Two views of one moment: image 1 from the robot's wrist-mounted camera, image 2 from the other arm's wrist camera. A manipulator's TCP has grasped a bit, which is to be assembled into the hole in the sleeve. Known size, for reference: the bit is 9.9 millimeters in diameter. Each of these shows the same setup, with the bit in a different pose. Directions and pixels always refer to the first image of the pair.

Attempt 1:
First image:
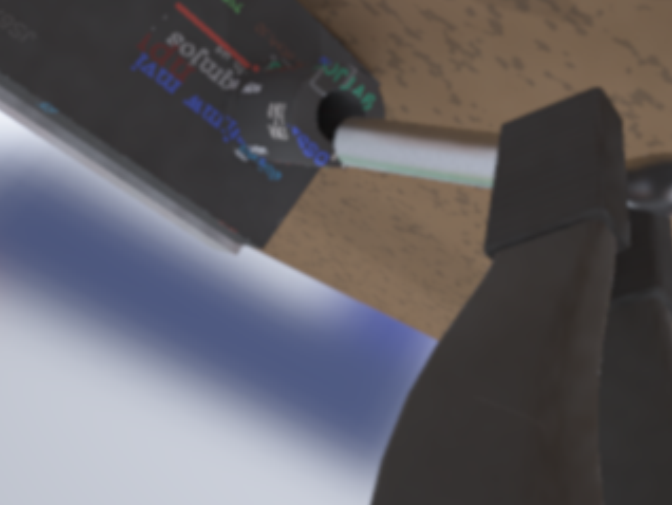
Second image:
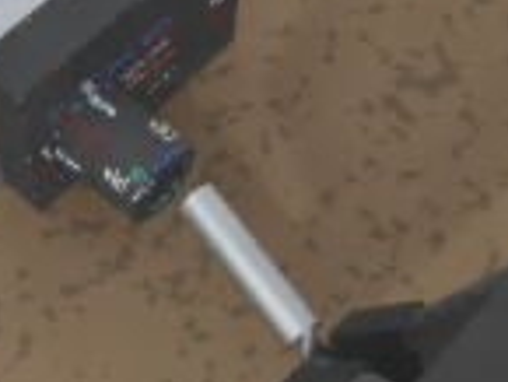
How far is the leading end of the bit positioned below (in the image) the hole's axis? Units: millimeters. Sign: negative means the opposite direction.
4.9

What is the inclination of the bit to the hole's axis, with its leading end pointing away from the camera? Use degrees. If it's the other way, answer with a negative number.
-11.7

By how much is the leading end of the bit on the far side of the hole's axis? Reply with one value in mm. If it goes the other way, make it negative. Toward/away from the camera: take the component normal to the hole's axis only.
-3.3

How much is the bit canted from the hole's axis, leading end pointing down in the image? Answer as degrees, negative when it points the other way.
-3.6

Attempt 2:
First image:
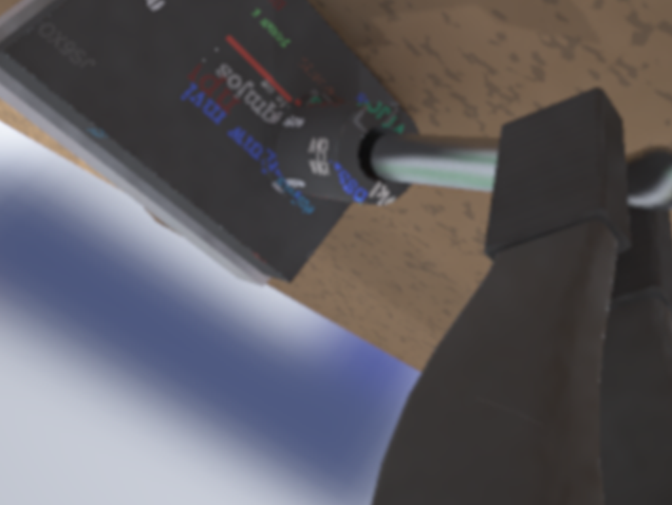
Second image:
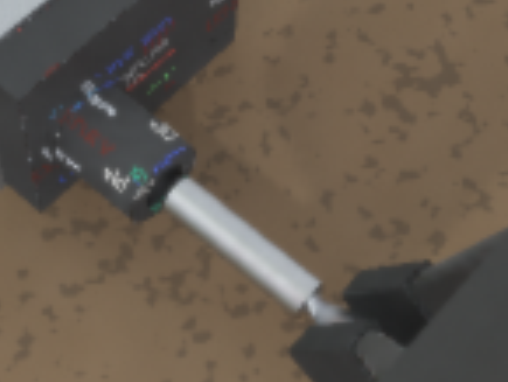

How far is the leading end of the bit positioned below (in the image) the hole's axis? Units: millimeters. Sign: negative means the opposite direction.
0.4

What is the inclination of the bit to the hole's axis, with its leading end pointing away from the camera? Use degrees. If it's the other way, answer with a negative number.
0.0

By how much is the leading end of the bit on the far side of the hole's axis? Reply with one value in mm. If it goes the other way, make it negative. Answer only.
-0.3

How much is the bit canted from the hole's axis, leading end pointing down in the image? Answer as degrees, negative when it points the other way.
0.0
